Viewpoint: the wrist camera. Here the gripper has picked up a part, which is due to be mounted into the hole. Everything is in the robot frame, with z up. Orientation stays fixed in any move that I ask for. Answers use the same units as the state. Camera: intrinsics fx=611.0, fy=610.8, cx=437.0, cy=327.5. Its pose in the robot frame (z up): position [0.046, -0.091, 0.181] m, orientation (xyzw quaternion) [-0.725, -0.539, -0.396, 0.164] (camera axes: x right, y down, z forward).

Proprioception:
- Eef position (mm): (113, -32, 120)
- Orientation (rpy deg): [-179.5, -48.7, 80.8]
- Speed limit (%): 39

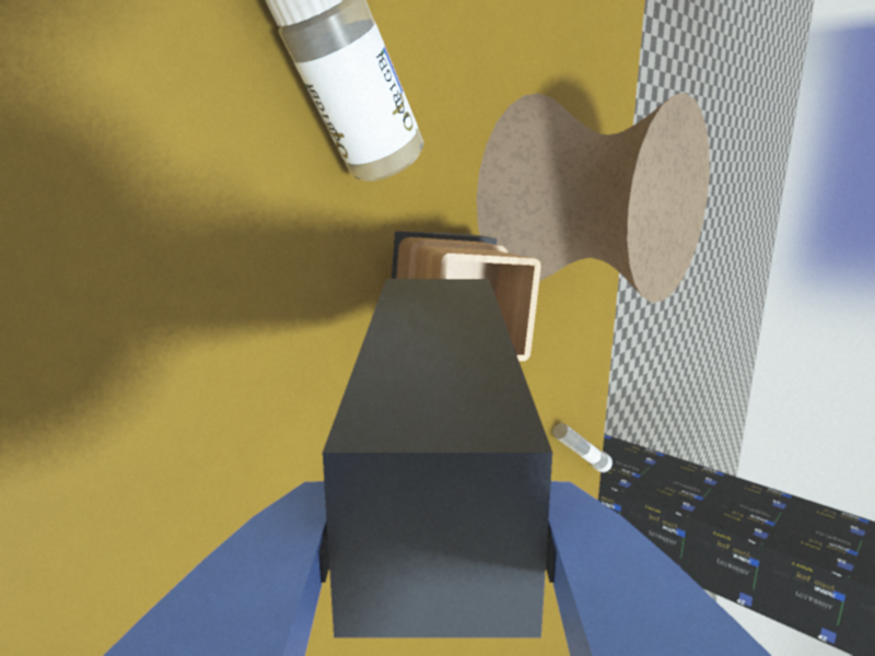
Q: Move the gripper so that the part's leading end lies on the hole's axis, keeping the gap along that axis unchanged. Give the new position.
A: (116, -11, 133)

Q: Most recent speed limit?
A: 39%
